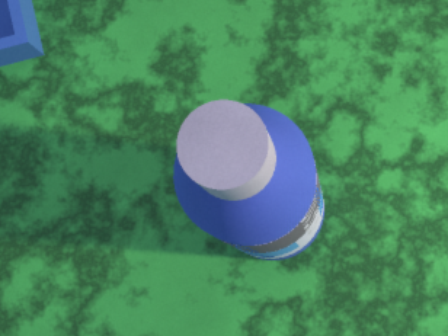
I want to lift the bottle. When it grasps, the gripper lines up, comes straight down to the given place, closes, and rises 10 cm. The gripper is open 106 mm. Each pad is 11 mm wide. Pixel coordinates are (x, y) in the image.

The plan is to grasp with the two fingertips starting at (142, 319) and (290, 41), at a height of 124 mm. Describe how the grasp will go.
It's held firmly, and lifts cleanly.
